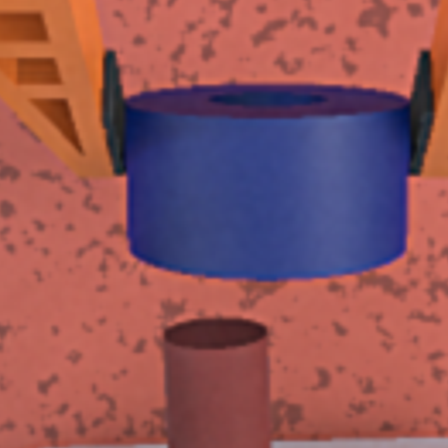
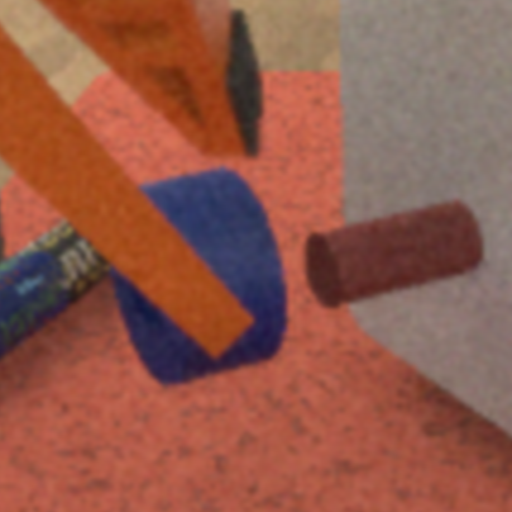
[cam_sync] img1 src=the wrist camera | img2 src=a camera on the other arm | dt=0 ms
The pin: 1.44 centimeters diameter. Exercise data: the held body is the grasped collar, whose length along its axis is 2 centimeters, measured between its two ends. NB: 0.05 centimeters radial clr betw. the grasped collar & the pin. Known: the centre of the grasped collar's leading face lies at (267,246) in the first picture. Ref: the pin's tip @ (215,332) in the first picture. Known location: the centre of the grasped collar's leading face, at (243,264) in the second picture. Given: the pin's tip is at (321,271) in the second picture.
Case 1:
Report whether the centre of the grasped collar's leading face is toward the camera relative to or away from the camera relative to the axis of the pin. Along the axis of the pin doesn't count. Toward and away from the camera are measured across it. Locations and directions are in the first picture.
Toward
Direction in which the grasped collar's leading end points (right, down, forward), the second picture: [0.83, -0.21, 0.51]
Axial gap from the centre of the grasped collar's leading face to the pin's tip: 12.3 mm
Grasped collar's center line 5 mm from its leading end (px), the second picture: (218,270)

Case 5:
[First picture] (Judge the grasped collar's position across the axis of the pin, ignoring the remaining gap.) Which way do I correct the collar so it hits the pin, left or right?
left

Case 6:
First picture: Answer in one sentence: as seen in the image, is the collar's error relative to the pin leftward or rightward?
Its error is rightward.
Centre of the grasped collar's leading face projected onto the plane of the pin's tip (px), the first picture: (270,334)
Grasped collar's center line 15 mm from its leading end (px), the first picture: (267,134)
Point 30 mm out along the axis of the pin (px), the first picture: (206,114)
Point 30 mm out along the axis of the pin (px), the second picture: (172,307)

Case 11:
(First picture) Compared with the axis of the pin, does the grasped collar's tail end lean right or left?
Right

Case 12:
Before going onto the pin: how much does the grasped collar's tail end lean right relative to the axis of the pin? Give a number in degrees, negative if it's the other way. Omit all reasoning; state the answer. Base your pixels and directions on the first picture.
+2
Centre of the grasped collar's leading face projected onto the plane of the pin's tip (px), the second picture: (301,250)

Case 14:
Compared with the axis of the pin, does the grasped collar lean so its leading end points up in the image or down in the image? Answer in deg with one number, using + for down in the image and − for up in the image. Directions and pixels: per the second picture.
0

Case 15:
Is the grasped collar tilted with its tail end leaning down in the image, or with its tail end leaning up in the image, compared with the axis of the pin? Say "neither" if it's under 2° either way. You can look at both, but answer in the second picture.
neither

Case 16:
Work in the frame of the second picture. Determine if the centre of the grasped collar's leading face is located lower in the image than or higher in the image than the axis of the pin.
Higher

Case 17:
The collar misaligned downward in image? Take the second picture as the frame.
No

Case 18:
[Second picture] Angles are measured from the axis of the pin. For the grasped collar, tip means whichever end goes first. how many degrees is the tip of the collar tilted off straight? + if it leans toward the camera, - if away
+2°

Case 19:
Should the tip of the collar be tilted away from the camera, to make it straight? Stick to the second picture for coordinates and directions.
Yes
